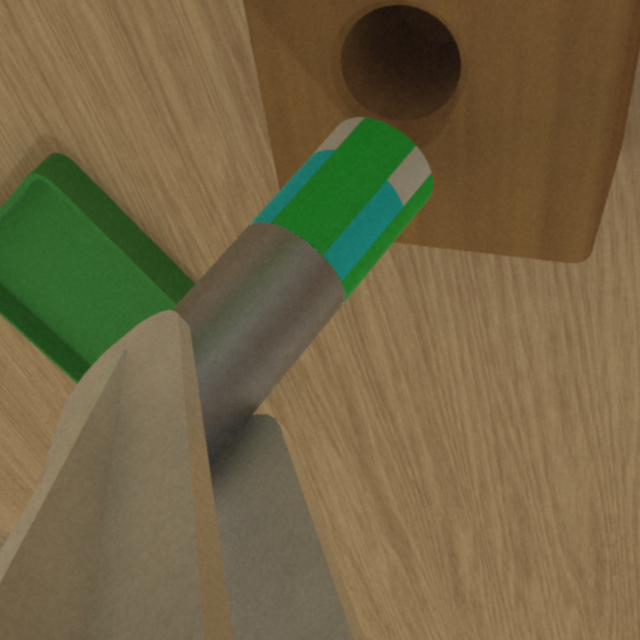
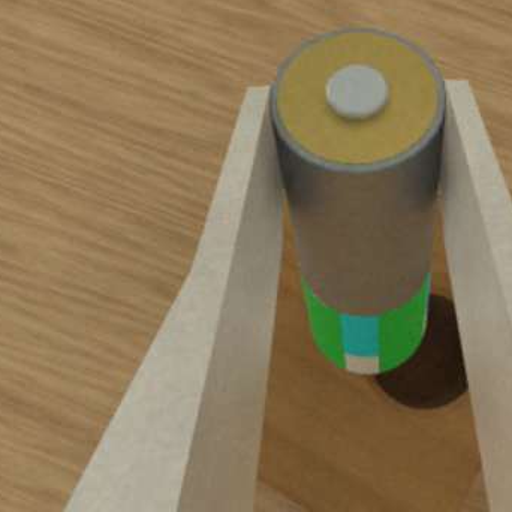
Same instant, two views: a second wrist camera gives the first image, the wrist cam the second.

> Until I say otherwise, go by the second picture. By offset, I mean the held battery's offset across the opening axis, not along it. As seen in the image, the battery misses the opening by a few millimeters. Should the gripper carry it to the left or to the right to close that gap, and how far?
To the right, 10.7 mm
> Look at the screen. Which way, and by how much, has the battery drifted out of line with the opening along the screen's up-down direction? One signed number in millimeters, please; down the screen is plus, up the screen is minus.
-5.5 mm
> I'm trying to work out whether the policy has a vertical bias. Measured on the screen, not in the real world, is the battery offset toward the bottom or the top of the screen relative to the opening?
Top
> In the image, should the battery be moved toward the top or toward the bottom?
Bottom
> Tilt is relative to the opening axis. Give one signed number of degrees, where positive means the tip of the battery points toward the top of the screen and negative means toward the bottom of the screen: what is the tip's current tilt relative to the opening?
-18.2
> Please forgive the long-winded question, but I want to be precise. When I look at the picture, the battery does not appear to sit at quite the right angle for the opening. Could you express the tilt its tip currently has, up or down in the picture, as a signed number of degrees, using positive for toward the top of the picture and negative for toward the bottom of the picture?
-18.2°
